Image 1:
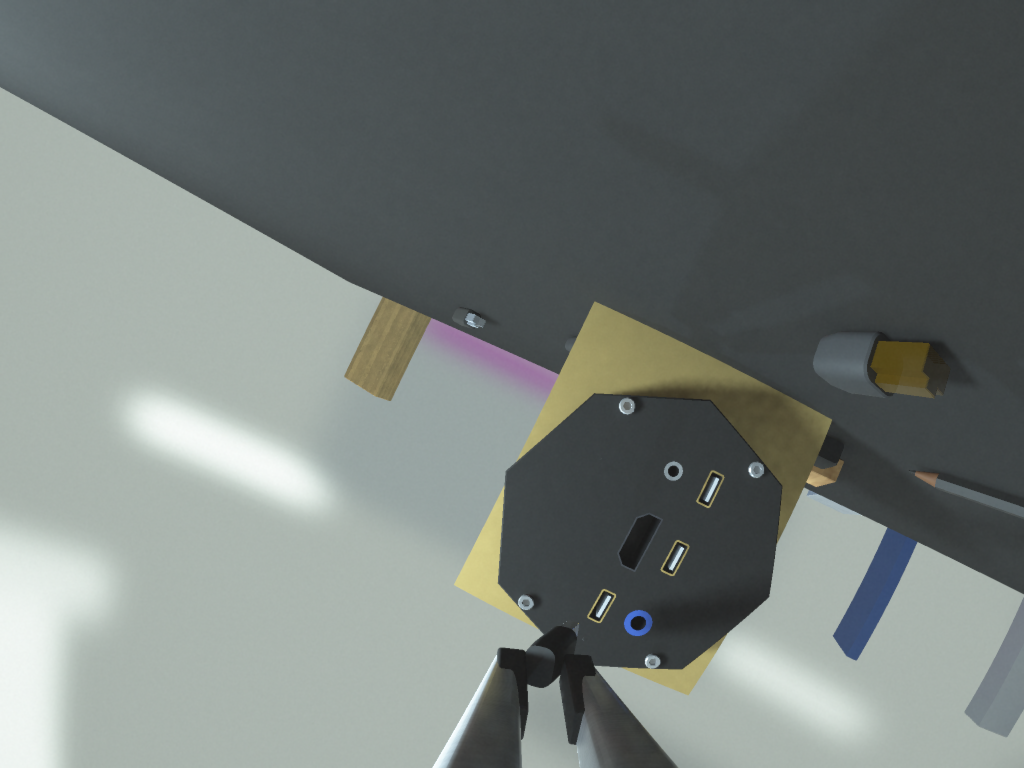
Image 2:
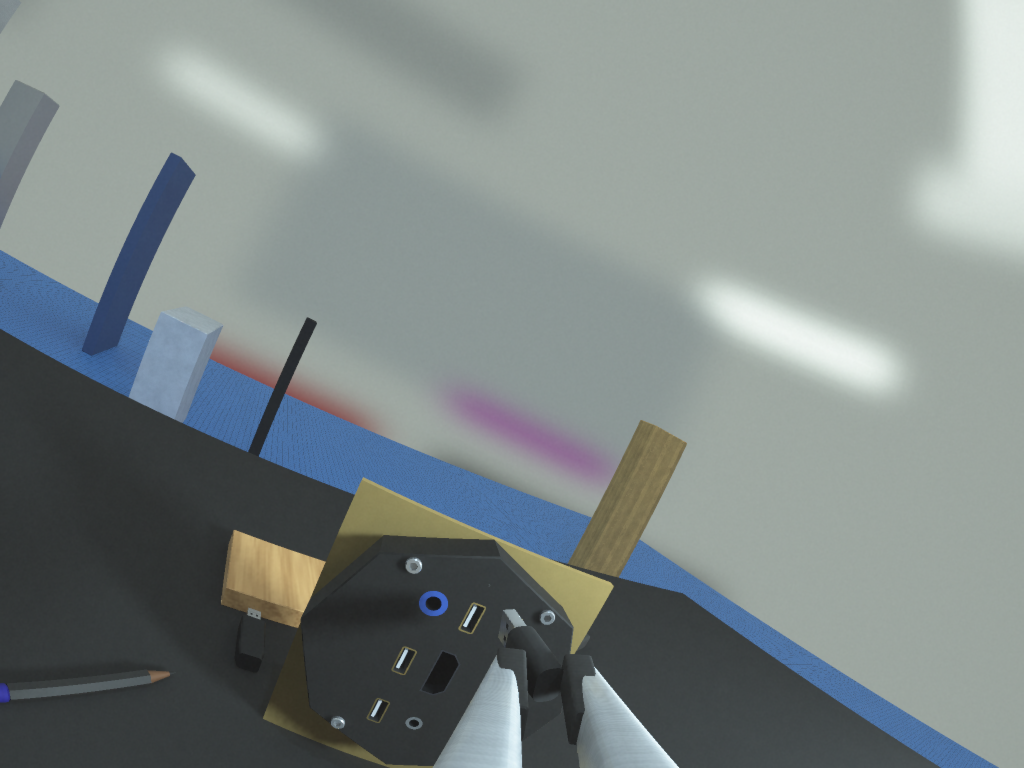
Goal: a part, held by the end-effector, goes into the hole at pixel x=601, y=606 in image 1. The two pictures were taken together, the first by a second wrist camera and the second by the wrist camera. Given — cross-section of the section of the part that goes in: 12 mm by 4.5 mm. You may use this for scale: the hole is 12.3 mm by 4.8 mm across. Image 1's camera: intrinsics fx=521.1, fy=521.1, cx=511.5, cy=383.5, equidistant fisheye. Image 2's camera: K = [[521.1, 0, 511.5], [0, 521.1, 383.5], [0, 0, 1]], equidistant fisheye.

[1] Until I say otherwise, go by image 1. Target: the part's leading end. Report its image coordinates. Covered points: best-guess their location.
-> (570, 636)
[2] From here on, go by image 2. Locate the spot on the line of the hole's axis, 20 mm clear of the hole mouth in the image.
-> (476, 645)
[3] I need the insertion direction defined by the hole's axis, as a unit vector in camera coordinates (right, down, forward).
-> [-0.15, -0.05, 0.99]
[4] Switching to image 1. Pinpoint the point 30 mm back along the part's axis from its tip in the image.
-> (544, 661)
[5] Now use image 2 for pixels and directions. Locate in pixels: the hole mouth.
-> (472, 618)
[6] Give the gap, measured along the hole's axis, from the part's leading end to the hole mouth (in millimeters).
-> 16.4 mm
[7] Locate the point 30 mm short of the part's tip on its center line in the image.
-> (541, 674)
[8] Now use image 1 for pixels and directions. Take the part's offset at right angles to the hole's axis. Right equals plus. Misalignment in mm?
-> -10.6 mm
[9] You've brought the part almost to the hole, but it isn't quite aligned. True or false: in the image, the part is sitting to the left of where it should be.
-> True
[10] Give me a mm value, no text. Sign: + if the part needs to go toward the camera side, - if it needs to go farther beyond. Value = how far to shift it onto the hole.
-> 6.5
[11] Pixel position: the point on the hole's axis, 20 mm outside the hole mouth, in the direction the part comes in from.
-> (602, 624)
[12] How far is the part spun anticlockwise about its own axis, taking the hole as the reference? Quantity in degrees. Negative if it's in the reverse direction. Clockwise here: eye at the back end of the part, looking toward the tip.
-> 19
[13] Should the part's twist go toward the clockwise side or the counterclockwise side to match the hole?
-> clockwise
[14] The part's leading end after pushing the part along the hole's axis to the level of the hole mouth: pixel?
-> (573, 621)
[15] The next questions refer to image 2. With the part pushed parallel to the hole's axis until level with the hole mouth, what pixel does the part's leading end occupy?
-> (500, 602)
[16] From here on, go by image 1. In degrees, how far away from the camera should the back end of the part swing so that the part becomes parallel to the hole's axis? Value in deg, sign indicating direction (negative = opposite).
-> 6
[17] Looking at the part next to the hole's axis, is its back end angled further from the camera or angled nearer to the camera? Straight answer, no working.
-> Nearer
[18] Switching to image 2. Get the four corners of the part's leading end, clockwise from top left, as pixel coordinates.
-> (502, 609), (514, 608), (509, 636), (497, 637)
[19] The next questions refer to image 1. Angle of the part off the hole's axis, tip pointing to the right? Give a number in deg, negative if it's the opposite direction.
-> 13
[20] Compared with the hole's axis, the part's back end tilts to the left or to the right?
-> Left
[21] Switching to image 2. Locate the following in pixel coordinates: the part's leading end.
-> (506, 623)
